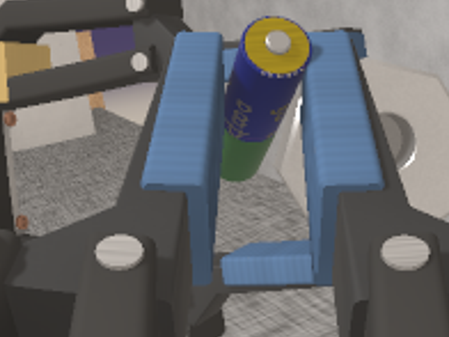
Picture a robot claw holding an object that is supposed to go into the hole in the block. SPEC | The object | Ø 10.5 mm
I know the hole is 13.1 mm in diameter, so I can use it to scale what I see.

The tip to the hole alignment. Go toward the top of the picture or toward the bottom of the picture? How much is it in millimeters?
1.6 mm up
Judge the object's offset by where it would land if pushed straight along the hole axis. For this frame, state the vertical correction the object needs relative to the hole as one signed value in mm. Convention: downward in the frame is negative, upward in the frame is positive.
+1.6 mm
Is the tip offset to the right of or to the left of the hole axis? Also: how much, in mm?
32.6 mm left
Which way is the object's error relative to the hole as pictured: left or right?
Left
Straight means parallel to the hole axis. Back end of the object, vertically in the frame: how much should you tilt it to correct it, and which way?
26°, down
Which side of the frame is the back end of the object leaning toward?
Right
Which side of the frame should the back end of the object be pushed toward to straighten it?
Left
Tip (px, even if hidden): (234, 158)
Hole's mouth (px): (386, 143)
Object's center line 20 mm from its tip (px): (250, 115)
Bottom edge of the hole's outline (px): (386, 172)
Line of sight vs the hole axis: 14 degrees
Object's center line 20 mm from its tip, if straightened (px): (237, 166)
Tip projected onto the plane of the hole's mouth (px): (232, 153)
